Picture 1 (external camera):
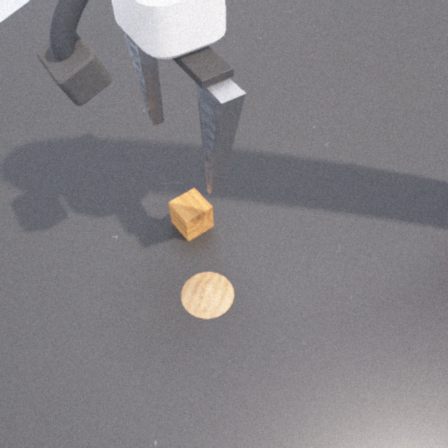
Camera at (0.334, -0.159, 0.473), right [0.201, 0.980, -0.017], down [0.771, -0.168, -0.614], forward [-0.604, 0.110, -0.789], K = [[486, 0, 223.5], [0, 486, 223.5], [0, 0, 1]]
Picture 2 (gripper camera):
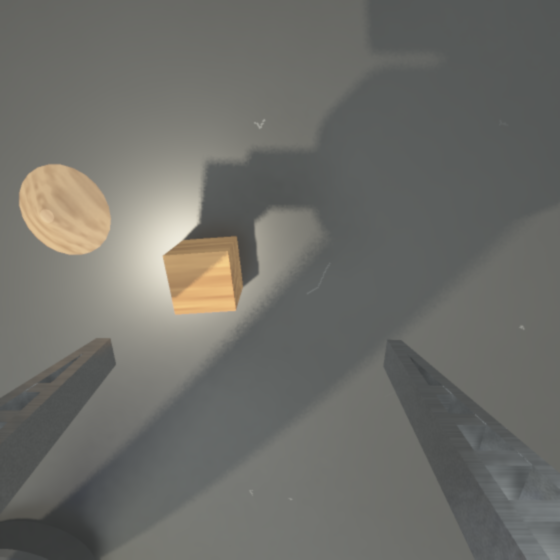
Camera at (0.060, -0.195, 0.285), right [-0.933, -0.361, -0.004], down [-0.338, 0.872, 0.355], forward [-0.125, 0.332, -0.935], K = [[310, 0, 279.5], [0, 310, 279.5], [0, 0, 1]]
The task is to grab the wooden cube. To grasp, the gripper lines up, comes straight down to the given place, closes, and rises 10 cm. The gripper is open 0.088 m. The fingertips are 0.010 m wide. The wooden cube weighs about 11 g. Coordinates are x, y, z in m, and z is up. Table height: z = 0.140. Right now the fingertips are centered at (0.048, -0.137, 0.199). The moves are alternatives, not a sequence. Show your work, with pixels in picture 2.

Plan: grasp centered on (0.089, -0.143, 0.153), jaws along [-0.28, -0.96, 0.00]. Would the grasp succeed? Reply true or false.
Open fingertips: (129, 323) and (232, 168)
Their height above the table: 0.013 m
Way in: clear.
The fingers overlap it by 0.013 m from their tips.
They meet a corner or a slope.
That's too steep for friction to hold.
Answer: false

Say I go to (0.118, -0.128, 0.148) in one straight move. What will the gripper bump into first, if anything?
Path of the gripper's tip: (249, 352) to (110, 257)
Height above the table: 0.059 m to 0.008 m
After 0.069 m, a finger hits the wooden cube at (232, 290).
Answer: The wooden cube
